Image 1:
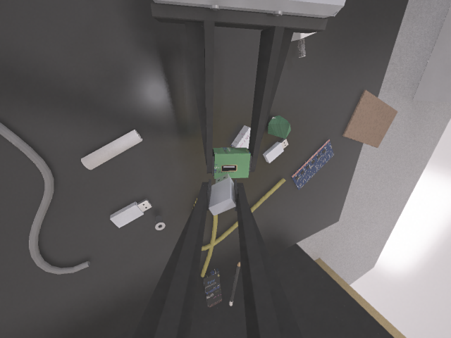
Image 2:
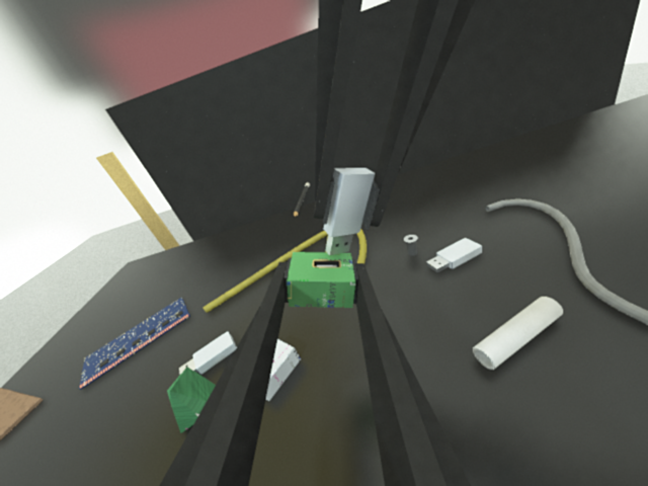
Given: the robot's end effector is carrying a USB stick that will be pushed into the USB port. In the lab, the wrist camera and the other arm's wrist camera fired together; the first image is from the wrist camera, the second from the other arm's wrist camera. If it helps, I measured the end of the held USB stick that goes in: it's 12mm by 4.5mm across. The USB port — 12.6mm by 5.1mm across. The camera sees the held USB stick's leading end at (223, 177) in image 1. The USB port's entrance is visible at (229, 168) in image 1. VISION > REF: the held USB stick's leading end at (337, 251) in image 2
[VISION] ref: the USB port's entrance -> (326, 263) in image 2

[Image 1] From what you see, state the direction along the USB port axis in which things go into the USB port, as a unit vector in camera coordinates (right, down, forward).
[-0.13, -0.43, 0.89]
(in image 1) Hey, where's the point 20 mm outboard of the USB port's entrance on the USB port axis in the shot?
(233, 179)
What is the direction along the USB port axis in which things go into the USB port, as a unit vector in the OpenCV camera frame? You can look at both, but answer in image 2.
[-0.02, 0.85, 0.52]
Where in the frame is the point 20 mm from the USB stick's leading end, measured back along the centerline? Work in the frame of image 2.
(344, 216)
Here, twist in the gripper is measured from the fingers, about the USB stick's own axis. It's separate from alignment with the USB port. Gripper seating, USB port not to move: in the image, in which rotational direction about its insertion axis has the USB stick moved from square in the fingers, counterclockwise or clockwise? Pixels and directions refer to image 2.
Counterclockwise
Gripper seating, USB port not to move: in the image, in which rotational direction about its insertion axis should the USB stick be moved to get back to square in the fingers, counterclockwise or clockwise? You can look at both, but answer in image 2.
Clockwise
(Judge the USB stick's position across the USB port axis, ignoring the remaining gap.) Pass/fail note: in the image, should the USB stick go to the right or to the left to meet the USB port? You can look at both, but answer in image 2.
To the left
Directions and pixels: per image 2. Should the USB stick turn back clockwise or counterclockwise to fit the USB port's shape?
clockwise
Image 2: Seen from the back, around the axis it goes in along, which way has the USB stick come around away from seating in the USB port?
Counterclockwise
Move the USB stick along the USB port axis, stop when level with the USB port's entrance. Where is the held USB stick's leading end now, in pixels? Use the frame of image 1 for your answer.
(222, 176)
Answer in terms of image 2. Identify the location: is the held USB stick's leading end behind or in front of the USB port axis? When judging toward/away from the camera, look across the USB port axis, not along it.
Behind
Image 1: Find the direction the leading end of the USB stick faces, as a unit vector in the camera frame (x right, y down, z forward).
[0.00, -0.41, 0.91]
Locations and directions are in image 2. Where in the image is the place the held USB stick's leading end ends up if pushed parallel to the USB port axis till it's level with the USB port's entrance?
(337, 254)
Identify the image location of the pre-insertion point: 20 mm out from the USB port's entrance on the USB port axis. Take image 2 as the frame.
(328, 227)
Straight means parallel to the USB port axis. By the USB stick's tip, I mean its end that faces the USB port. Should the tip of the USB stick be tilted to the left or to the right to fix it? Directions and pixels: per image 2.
The tip should be tilted to the right.
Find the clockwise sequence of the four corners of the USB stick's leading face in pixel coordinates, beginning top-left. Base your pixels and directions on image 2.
(325, 250), (344, 247), (349, 251), (329, 255)
